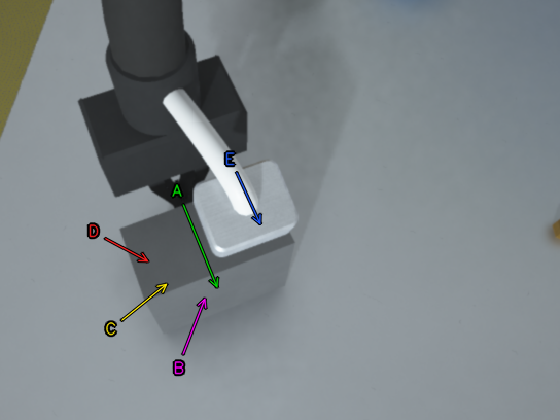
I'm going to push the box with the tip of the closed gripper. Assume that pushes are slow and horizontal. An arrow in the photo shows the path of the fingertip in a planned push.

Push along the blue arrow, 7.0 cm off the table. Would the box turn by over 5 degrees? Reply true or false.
true
